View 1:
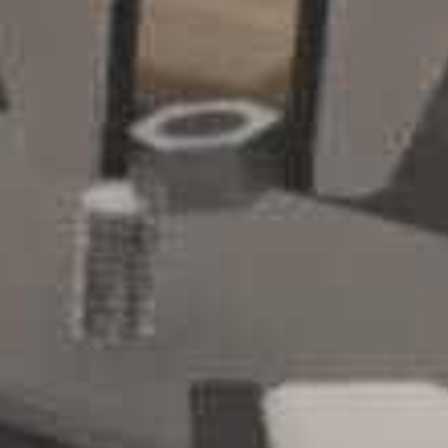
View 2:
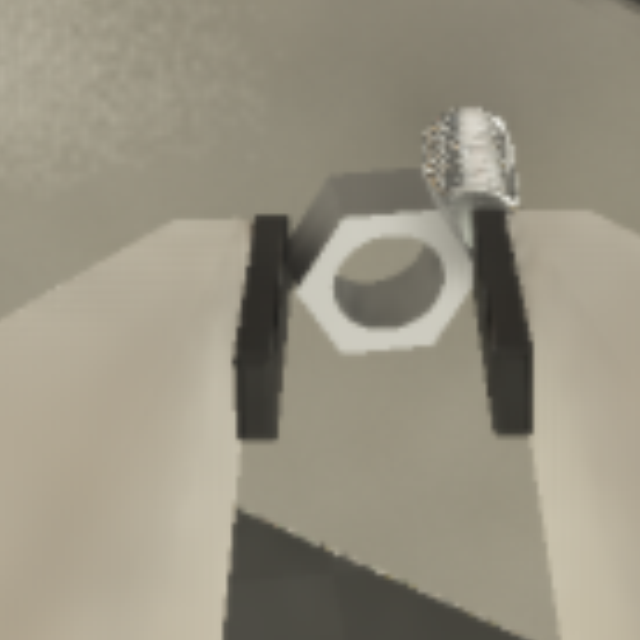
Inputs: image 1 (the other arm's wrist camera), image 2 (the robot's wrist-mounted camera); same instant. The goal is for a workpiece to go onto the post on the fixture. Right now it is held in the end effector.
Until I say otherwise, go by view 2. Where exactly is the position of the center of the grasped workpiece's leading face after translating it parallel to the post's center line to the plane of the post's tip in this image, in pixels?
(372, 227)
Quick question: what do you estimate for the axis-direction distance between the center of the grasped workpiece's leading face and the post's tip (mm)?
1.1 mm
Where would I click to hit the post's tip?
(474, 228)
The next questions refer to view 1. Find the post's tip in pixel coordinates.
(121, 198)
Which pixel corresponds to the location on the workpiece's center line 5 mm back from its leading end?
(202, 125)
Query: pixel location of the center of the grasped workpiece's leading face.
(210, 192)
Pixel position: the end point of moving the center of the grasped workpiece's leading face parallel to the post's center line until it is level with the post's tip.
(208, 206)
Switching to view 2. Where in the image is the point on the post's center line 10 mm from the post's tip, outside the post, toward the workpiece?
(483, 321)
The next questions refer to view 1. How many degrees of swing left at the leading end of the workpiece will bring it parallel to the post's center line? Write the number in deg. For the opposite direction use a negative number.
10
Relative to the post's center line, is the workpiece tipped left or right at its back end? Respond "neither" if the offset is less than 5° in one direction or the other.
left
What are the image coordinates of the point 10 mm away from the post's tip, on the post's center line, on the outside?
(131, 66)
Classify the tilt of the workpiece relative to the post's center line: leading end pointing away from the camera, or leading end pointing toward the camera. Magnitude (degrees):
toward, 2°
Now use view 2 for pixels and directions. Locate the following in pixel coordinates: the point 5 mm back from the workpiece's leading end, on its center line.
(388, 282)
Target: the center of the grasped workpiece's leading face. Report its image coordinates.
(372, 236)
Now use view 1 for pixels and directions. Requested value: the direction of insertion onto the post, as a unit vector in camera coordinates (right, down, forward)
[-0.05, 0.91, 0.40]
